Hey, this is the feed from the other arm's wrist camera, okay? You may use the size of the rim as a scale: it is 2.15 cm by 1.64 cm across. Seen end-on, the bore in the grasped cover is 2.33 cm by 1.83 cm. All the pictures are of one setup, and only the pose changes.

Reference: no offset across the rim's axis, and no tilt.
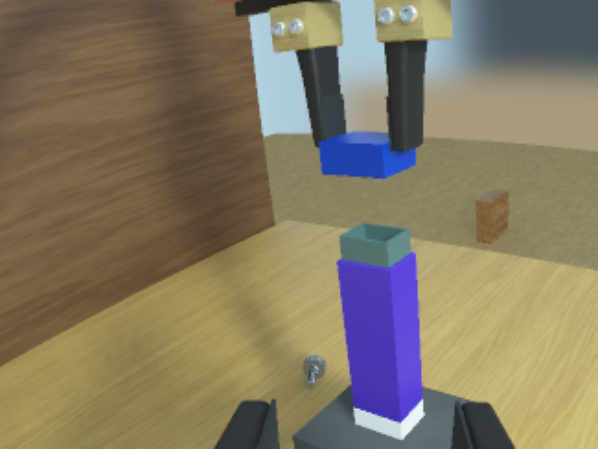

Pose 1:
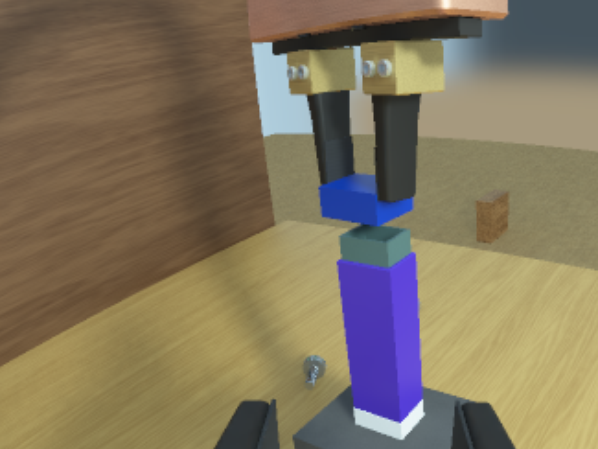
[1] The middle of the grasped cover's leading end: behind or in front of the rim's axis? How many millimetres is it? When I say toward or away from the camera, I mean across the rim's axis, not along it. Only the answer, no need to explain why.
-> Behind, 2.0 mm

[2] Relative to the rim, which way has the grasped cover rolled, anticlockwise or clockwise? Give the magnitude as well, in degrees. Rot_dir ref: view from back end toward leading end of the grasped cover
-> Clockwise, 5.2 degrees

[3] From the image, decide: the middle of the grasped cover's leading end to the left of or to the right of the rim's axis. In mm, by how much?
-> Left, 2.0 mm

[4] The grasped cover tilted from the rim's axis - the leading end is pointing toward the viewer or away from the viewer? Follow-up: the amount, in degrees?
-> 0.0 degrees

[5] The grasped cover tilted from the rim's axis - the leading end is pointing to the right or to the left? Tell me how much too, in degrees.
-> 0.0 degrees

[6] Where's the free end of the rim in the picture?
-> x=374, y=232

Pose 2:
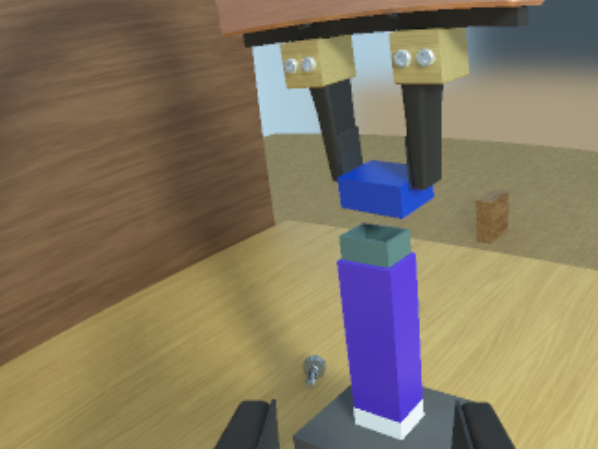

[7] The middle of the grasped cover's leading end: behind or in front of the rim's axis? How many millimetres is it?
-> In front, 0.8 mm

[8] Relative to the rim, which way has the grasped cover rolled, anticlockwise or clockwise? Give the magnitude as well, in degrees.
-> Clockwise, 2.2 degrees

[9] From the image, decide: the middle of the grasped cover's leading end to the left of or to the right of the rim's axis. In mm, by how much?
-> Right, 5.8 mm

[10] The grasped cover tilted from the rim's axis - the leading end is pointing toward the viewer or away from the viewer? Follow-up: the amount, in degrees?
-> Away, 5.3 degrees

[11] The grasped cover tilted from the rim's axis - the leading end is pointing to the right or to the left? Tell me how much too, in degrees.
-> Right, 1.2 degrees

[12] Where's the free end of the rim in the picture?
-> x=374, y=232

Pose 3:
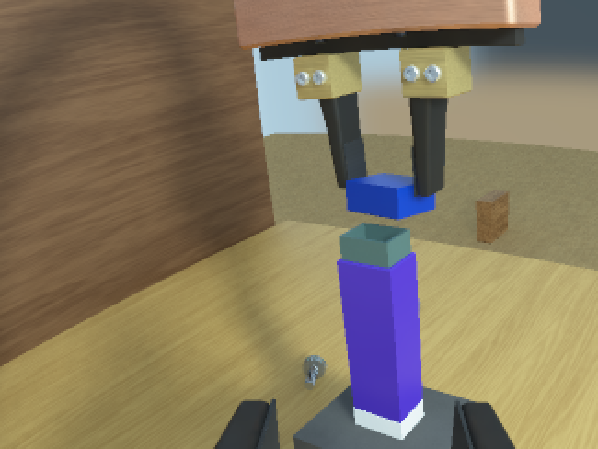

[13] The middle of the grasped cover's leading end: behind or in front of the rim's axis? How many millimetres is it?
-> Behind, 11.0 mm

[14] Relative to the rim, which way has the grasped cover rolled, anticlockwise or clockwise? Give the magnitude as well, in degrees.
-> Clockwise, 9.8 degrees

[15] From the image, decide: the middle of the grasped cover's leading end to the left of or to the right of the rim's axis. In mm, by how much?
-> Right, 6.9 mm

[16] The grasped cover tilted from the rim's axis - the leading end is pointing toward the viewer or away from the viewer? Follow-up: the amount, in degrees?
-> Toward, 3.8 degrees

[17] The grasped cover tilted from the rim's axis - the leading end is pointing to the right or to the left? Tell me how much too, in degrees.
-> Left, 2.3 degrees

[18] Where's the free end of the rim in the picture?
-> x=374, y=232

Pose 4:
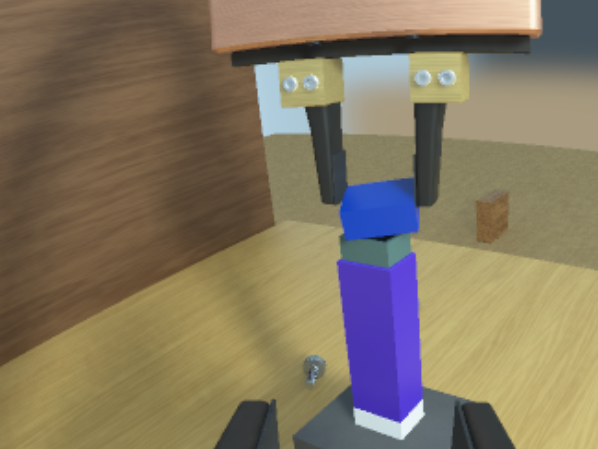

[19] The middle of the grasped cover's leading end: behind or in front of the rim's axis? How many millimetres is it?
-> Behind, 1.4 mm

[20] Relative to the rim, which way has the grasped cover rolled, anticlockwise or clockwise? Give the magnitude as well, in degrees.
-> Anticlockwise, 26.7 degrees

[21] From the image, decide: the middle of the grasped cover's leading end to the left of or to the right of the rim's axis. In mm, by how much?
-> Right, 4.0 mm

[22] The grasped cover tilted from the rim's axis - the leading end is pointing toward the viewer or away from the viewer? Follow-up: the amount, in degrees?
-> Away, 9.9 degrees

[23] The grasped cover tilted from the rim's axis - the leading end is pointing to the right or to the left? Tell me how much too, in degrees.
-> Right, 6.8 degrees

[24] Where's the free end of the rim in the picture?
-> x=374, y=232

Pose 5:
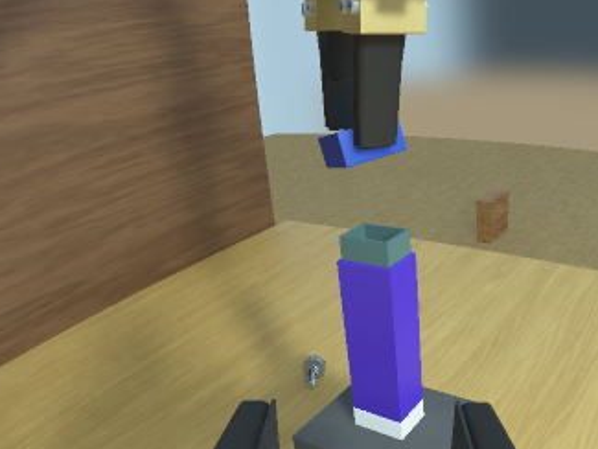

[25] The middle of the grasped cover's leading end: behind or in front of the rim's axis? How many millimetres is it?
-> In front, 4.5 mm

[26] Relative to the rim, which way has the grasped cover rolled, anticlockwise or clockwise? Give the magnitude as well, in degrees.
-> Clockwise, 35.6 degrees

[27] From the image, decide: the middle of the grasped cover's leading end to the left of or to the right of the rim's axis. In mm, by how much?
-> Left, 1.3 mm

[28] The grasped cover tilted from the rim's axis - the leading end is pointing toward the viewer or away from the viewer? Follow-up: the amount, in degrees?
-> Toward, 7.7 degrees

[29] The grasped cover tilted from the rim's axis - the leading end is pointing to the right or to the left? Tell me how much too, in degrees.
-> Right, 11.1 degrees

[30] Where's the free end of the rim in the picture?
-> x=374, y=232

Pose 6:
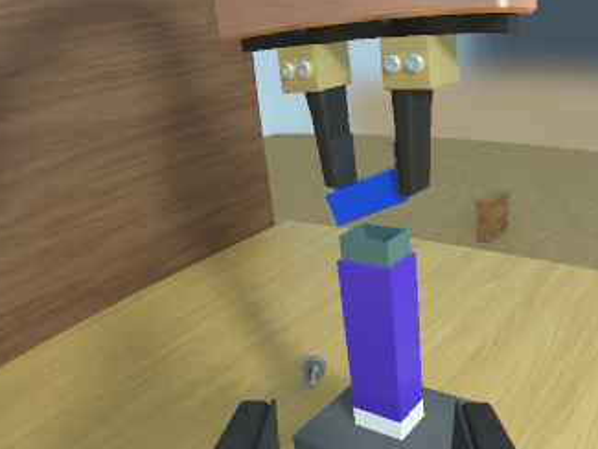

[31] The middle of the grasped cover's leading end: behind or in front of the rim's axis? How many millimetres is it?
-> In front, 0.6 mm

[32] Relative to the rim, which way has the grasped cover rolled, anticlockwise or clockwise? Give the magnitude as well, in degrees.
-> Anticlockwise, 23.2 degrees

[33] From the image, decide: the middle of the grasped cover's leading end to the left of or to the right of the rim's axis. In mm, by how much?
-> Right, 2.0 mm

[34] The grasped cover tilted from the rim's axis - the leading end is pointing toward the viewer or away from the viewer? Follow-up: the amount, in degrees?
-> Toward, 10.2 degrees

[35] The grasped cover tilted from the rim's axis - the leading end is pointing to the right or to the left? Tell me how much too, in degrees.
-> Right, 17.7 degrees

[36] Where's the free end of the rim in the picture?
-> x=374, y=232

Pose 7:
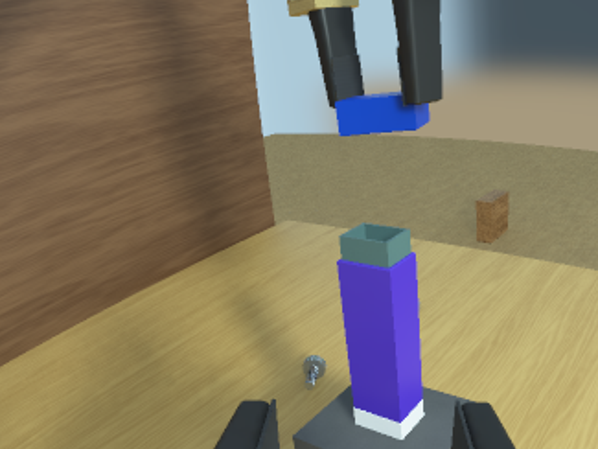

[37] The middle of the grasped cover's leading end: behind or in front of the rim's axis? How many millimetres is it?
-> In front, 4.7 mm

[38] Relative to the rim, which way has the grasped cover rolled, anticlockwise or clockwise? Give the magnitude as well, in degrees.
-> Anticlockwise, 16.7 degrees

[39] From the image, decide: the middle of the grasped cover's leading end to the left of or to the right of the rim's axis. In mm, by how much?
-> Right, 7.1 mm

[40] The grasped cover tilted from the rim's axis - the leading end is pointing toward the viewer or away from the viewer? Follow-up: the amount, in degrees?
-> Toward, 2.2 degrees

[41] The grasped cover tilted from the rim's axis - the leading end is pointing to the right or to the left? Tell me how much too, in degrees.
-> Right, 2.9 degrees

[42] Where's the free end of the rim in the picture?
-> x=374, y=232
